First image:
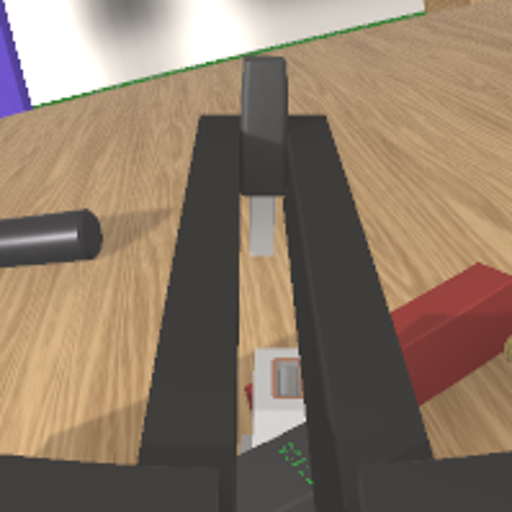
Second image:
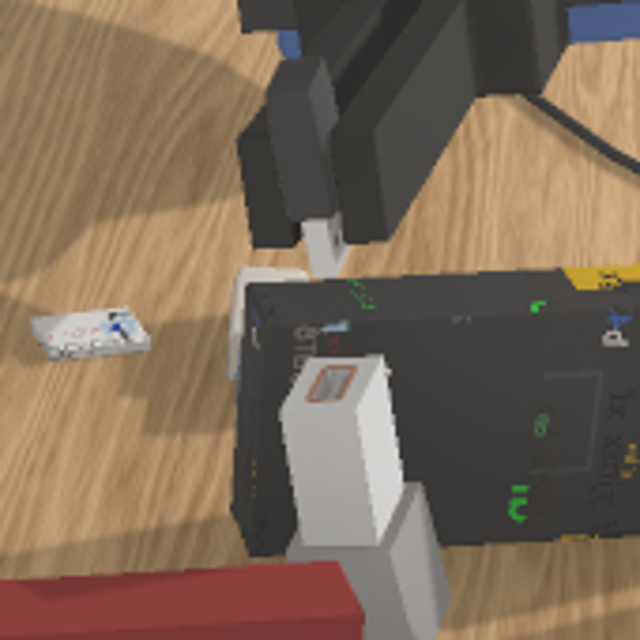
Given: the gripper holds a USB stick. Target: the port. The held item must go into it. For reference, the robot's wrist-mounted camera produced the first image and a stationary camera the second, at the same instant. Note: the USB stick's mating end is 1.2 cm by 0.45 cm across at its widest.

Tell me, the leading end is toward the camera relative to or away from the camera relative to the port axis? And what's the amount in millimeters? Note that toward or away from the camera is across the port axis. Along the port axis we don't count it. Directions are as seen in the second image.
toward, 8.1 mm
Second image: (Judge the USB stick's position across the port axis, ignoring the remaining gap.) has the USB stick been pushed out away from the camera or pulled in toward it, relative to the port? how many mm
pulled in toward the camera, 8.1 mm
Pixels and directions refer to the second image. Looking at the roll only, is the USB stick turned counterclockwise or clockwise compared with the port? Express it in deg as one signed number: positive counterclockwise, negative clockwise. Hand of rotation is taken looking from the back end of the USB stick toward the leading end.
1
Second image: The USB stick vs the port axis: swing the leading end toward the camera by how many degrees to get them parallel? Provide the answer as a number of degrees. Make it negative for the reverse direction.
5
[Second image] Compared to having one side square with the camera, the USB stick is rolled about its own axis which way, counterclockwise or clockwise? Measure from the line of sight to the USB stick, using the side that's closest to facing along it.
clockwise
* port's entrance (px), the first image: (288, 377)
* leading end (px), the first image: (261, 245)
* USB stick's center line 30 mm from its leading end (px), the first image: (263, 92)
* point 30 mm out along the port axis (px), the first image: (293, 246)
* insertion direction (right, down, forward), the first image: [-0.01, 0.97, 0.23]
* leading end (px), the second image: (332, 261)
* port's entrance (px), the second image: (331, 383)
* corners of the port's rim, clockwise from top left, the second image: (327, 368), (352, 368), (336, 398), (310, 399)
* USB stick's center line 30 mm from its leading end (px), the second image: (300, 108)
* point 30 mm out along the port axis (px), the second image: (305, 231)
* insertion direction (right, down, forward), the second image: [0.22, 0.90, 0.37]
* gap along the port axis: 26.9 mm
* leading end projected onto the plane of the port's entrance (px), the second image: (355, 399)
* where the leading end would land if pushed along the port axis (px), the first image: (259, 359)
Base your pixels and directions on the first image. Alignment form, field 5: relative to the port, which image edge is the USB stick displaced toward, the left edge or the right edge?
Left edge
